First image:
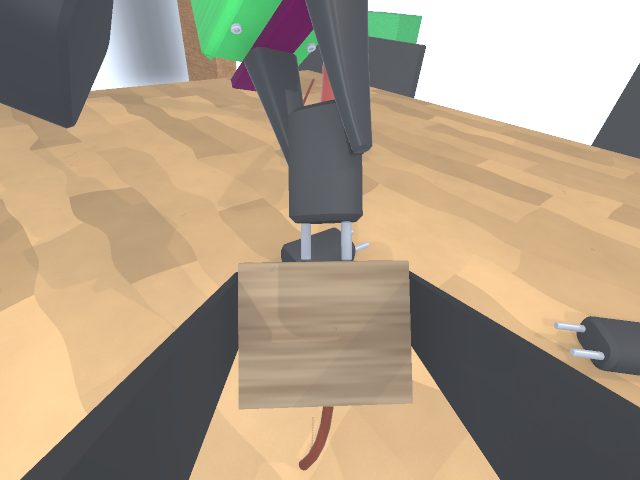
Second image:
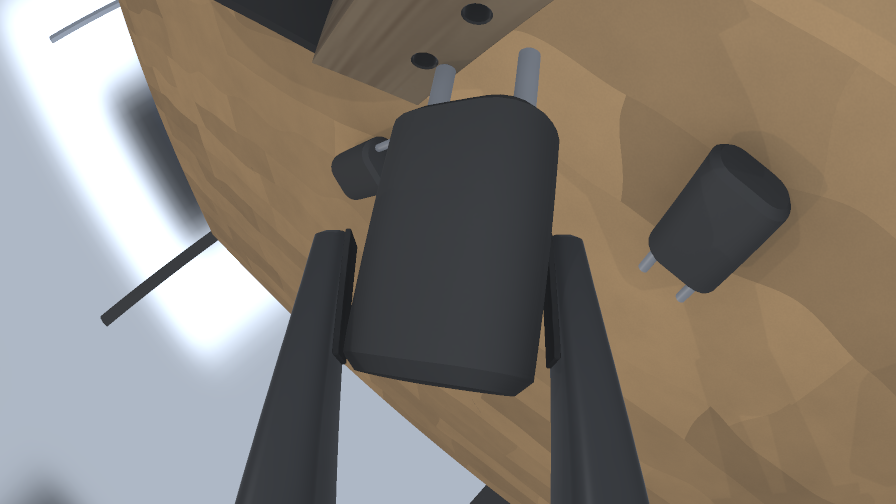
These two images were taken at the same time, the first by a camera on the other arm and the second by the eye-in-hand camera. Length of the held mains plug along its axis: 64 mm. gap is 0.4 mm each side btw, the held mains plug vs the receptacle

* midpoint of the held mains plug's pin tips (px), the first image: (325, 260)
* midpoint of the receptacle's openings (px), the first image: (327, 261)
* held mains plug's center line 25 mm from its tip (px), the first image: (325, 201)
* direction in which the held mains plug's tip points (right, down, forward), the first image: [0.01, 1.00, 0.00]
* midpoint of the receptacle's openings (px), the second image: (448, 38)
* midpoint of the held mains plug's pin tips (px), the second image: (486, 60)
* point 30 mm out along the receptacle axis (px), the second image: (427, 172)
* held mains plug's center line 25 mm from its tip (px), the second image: (469, 165)
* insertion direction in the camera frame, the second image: [0.12, -0.96, 0.27]
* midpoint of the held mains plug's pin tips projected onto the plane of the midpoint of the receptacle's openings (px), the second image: (486, 59)
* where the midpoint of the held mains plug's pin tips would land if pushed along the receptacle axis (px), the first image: (325, 261)
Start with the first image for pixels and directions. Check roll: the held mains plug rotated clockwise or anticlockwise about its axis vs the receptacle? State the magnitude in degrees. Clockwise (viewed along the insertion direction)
28.6° clockwise
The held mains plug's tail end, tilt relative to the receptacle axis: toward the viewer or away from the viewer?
toward
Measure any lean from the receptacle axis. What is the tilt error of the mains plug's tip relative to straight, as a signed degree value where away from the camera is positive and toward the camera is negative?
+2.9°
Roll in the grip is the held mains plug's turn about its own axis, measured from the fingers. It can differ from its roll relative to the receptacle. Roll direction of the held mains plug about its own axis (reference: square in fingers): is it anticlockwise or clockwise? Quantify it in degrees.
28.5° anticlockwise
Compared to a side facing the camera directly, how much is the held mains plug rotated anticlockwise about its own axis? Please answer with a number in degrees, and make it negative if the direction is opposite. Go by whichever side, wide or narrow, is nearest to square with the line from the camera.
-24.2
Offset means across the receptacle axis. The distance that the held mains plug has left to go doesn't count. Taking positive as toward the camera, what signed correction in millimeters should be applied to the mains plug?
+9.4 mm
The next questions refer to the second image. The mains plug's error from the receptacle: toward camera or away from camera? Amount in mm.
Away from camera, 4.9 mm.
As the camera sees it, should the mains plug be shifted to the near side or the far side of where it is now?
the near side
